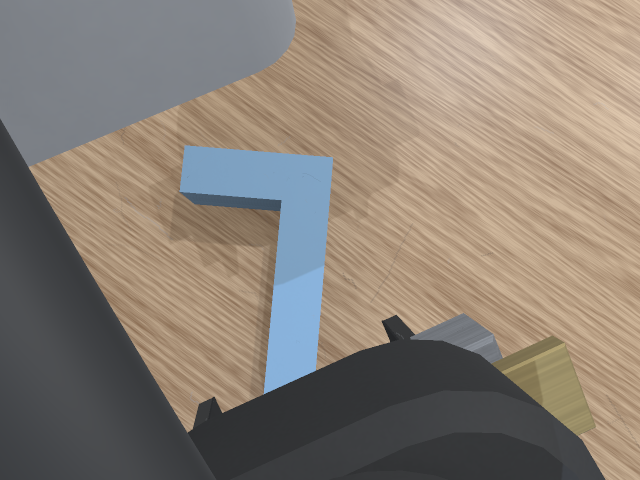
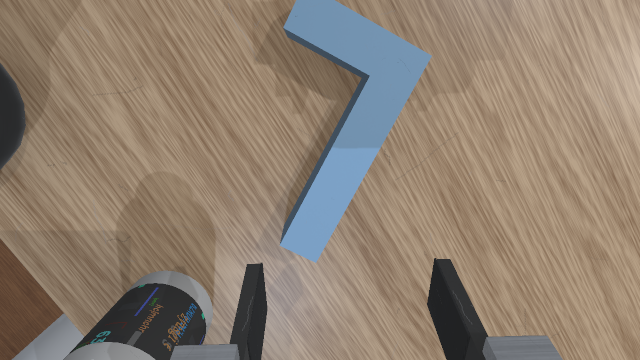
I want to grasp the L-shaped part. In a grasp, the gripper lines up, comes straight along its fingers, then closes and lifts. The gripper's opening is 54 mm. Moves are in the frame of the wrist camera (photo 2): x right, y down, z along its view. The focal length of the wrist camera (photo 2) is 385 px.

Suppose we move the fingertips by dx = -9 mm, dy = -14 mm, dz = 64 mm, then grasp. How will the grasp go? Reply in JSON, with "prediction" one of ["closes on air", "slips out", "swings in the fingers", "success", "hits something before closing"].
{"prediction": "success"}

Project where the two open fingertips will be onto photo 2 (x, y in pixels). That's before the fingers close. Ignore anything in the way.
[265, 221] and [375, 218]

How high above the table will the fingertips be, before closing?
25 mm
